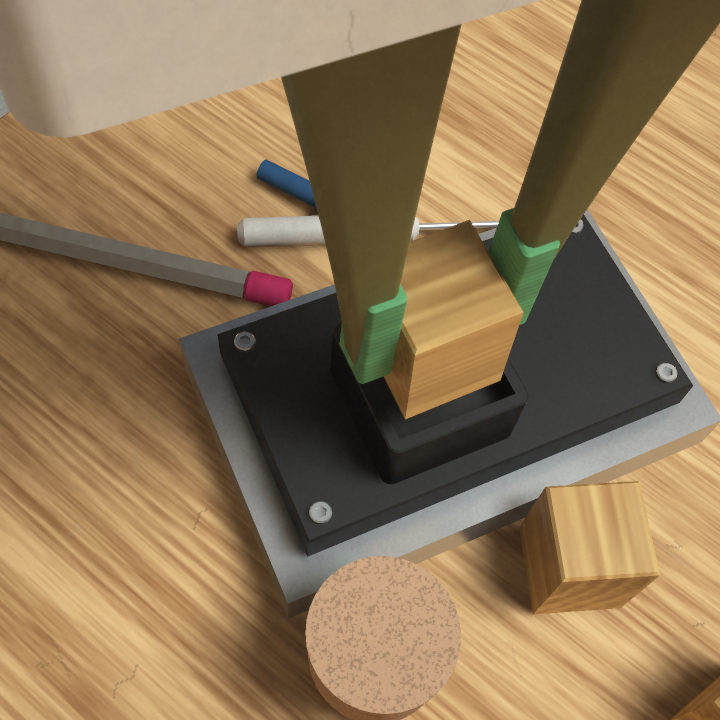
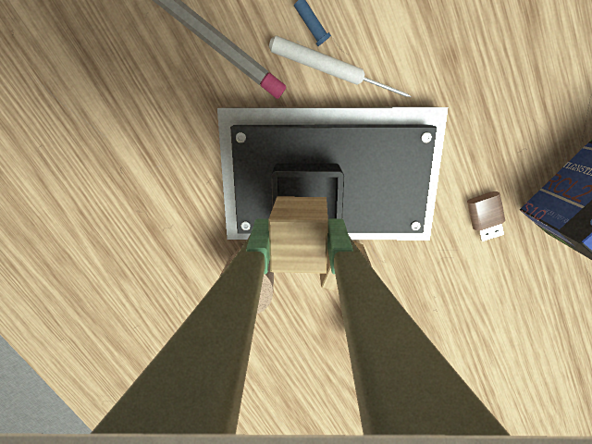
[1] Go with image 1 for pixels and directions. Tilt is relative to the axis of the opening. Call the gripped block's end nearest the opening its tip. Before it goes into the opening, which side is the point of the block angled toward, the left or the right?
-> It's angled toward the right.

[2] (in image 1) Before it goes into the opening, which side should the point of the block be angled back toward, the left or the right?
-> It should be angled back toward the left.

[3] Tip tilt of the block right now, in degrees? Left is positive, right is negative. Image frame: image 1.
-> -2°

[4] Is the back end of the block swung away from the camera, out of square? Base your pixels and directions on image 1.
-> No

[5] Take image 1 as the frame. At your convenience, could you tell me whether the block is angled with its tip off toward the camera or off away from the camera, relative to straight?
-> Away

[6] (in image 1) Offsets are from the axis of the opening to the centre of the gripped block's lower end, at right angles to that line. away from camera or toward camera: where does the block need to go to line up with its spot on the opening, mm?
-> away from camera, 4.5 mm

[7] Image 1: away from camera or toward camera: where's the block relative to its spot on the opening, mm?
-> toward camera, 4.5 mm
